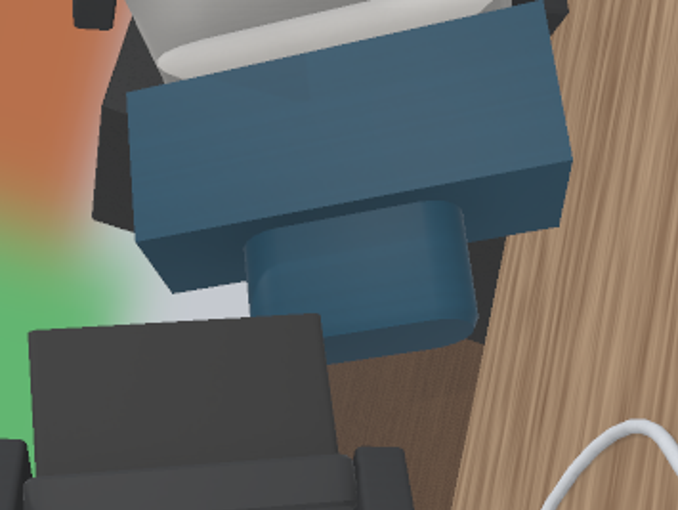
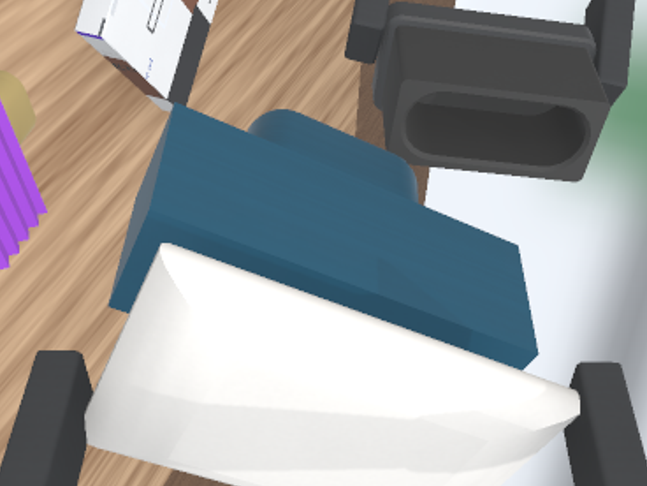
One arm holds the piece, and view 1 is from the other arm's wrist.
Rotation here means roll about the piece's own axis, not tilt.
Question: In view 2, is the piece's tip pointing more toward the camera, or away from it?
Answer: Away
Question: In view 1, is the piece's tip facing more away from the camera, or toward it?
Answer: Toward
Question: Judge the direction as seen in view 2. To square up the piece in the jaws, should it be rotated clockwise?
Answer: No
